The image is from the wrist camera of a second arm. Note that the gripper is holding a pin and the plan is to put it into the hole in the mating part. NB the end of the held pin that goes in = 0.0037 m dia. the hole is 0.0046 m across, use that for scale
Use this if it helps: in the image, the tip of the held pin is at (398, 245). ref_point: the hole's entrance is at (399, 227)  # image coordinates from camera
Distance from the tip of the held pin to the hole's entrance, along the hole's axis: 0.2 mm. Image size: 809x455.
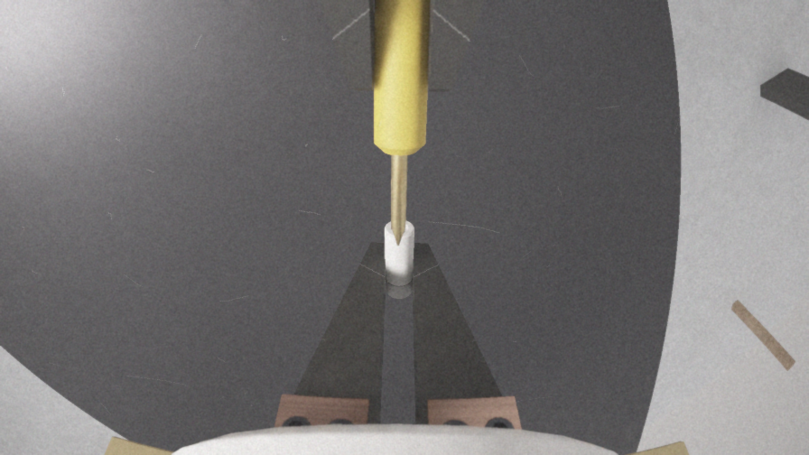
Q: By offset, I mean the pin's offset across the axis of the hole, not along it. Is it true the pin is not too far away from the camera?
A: Yes
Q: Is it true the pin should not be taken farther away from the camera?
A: No
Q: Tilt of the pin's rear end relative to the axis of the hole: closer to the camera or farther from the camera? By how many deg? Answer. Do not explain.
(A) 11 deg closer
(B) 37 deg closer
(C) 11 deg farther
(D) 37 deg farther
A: C
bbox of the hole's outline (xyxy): [390, 222, 408, 233]
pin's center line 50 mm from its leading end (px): (401, 34)
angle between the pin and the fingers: 20 deg
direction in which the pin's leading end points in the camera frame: [-0.02, 0.88, 0.47]
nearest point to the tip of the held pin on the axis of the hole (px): (399, 227)
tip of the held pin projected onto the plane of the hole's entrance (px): (398, 246)
